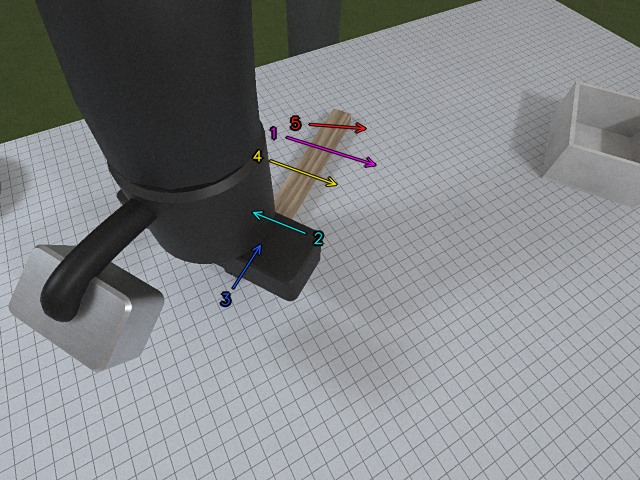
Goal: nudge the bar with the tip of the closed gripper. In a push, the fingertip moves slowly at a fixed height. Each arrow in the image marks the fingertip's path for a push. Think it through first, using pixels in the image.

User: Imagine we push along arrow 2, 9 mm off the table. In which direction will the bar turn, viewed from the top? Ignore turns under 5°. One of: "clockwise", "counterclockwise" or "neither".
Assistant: Center of mass: (304, 175)
Path: (305, 233) to (253, 212)
Looking along the push, its line passes 59 mm left of the center of mass.
Pushing on the left turns it clockwise.
Answer: clockwise
